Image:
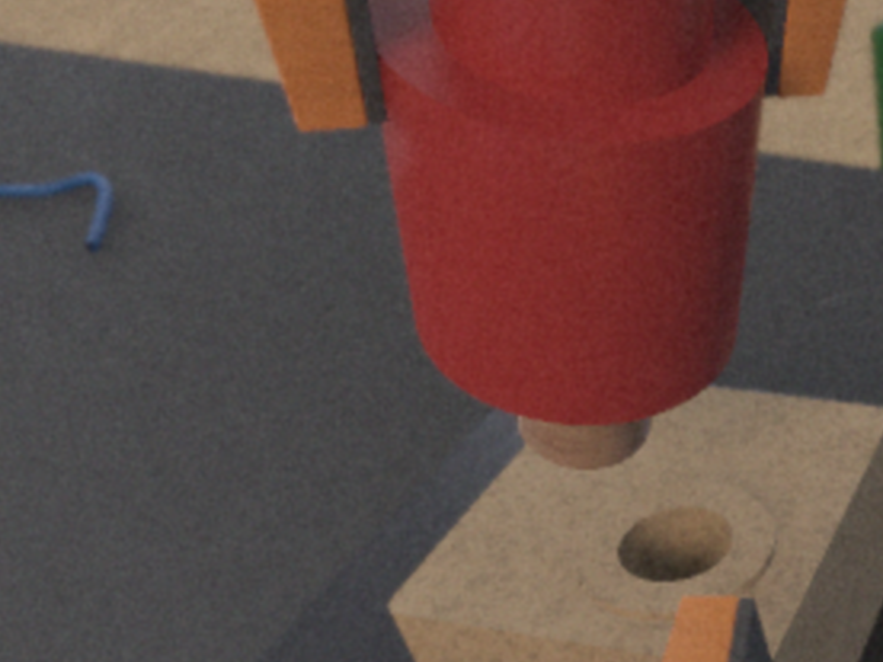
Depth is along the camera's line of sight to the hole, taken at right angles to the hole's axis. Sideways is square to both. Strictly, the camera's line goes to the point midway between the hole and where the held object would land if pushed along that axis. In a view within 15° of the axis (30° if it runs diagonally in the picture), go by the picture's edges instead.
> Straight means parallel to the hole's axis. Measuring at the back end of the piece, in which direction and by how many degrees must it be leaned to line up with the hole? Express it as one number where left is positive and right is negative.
+9.9°
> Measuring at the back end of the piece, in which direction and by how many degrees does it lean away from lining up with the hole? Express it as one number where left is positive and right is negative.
-9.9°
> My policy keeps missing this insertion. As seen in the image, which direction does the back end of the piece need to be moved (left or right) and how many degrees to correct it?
Left, 9.9 degrees
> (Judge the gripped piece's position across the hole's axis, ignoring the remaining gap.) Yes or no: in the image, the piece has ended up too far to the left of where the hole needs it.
Yes
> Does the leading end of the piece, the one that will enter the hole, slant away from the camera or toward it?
away
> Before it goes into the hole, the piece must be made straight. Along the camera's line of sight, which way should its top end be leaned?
Away from the camera
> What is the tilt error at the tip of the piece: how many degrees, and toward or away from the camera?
15.7° away from the camera
